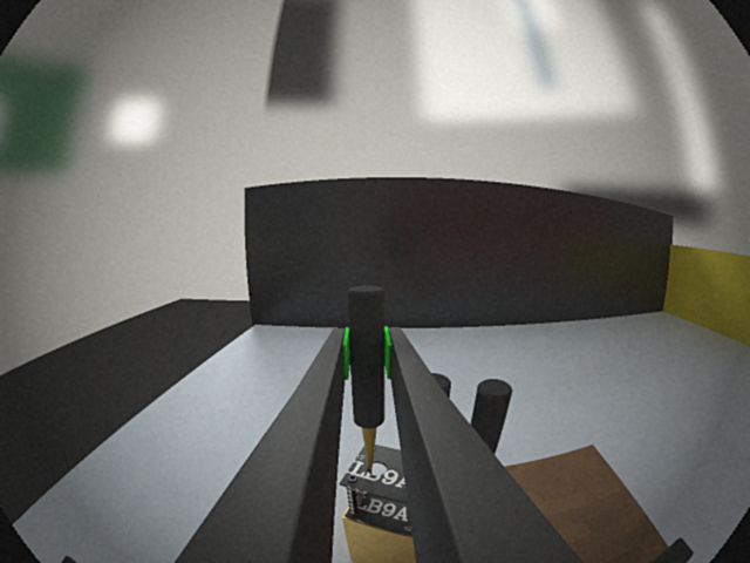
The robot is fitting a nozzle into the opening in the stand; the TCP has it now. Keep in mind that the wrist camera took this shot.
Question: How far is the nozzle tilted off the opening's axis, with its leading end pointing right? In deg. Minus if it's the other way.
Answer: 0

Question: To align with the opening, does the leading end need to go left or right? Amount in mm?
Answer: right, 3.5 mm

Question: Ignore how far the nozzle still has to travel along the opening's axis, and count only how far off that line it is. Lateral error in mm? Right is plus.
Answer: -3.5 mm

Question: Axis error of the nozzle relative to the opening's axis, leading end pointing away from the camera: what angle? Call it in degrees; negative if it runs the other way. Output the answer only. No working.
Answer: -1

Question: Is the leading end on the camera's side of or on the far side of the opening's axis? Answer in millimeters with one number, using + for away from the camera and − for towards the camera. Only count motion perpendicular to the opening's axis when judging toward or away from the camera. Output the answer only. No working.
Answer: -1.4

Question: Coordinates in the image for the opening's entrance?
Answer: (376, 468)

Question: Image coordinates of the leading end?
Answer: (370, 468)

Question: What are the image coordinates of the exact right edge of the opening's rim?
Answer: (386, 467)

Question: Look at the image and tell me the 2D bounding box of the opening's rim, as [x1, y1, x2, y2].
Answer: [366, 461, 386, 475]

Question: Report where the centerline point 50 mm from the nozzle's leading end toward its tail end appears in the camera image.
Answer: (368, 400)

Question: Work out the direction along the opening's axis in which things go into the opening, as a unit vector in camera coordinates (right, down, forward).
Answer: [0.01, 0.99, 0.17]

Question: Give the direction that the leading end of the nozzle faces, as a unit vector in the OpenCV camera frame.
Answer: [0.01, 0.99, 0.16]

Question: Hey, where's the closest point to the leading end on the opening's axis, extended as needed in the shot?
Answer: (376, 466)

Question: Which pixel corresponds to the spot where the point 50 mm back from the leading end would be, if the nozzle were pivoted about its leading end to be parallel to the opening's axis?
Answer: (368, 401)

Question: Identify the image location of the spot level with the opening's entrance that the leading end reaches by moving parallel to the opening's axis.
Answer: (370, 470)

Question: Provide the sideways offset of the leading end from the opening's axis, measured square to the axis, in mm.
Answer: 3.8 mm
